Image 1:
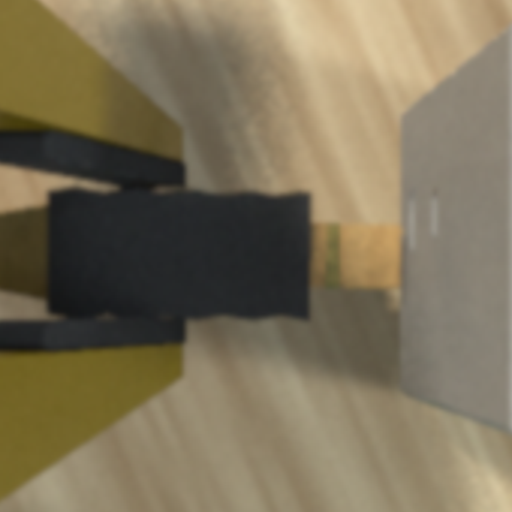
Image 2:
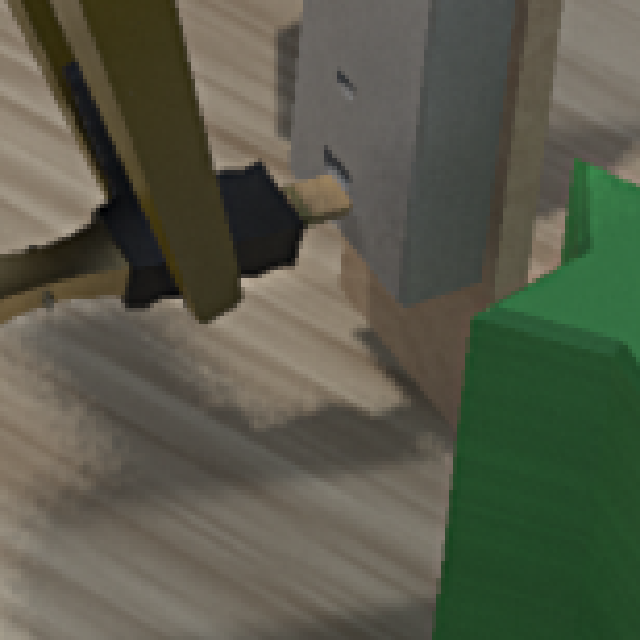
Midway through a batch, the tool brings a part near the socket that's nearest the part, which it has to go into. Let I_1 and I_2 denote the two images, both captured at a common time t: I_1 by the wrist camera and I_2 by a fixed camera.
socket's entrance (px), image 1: (411, 222)
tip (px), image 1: (397, 256)
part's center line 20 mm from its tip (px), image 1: (145, 252)
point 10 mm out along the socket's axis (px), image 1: (286, 221)
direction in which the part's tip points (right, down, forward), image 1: [0.97, 0.01, 0.23]
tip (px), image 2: (340, 197)
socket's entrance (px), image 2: (336, 170)
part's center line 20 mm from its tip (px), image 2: (173, 241)
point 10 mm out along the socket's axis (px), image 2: (253, 198)
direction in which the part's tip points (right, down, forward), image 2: [0.89, -0.21, 0.41]
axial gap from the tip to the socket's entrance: 1.0 mm
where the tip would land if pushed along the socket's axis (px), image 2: (348, 194)
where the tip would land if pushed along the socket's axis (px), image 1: (409, 256)
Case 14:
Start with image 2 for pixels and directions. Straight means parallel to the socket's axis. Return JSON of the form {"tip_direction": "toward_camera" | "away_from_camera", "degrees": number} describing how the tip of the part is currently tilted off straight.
{"tip_direction": "away_from_camera", "degrees": 3.0}
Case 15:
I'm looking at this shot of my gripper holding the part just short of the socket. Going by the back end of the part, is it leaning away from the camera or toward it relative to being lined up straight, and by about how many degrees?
Toward the camera, 3.0°
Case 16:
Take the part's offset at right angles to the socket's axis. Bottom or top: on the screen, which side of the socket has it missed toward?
bottom
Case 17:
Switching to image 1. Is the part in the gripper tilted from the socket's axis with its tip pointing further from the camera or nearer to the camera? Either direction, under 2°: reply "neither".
further
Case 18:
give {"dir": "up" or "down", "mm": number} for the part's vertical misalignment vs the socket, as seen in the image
{"dir": "down", "mm": 2.7}
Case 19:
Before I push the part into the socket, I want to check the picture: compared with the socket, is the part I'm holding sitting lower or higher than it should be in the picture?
lower
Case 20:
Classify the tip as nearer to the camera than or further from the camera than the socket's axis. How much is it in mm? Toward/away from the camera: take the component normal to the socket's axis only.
1.1 mm further
